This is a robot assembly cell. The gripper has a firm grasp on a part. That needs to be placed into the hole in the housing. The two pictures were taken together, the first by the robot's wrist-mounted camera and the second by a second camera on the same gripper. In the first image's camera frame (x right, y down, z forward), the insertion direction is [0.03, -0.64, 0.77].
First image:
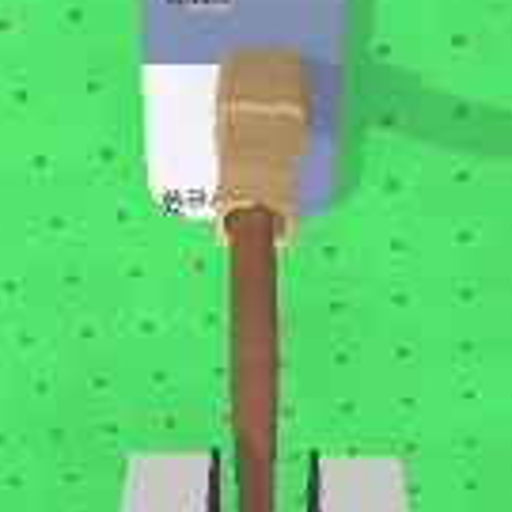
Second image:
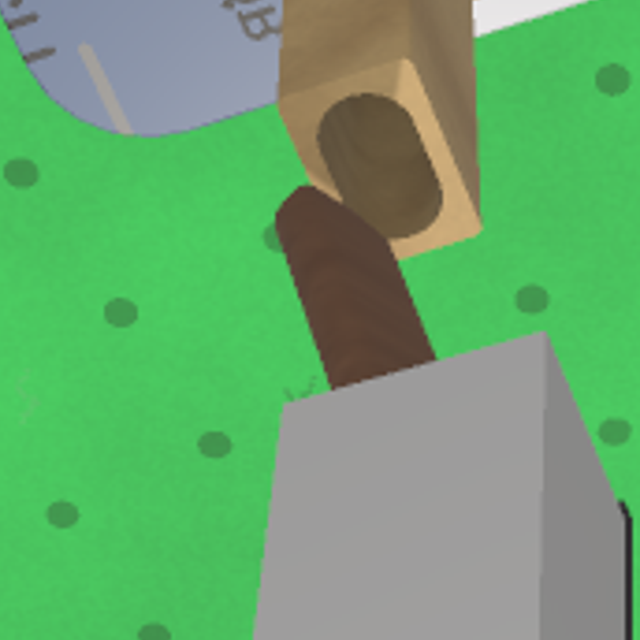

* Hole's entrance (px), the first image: (254, 223)
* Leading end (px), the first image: (251, 210)
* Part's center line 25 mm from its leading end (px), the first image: (253, 313)
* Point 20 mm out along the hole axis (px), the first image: (251, 284)
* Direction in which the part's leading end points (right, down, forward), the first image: [-0.01, -0.78, 0.63]
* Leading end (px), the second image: (323, 211)
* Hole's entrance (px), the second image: (380, 167)
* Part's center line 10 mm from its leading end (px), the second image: (349, 280)
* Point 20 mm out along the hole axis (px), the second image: (379, 340)
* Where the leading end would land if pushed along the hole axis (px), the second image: (324, 191)
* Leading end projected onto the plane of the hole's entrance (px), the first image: (252, 203)
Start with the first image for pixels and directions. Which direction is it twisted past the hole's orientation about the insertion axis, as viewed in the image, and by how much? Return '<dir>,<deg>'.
counterclockwise,32
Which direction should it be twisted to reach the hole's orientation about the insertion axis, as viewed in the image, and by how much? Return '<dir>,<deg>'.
clockwise,32
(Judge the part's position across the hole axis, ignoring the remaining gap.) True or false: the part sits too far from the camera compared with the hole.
False
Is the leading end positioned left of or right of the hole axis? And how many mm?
1 mm left
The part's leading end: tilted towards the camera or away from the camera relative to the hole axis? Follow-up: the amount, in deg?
12 degrees towards
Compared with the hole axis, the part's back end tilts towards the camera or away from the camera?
Away
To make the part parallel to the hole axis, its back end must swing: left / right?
Left
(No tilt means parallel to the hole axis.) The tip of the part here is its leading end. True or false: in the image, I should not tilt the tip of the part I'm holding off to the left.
True
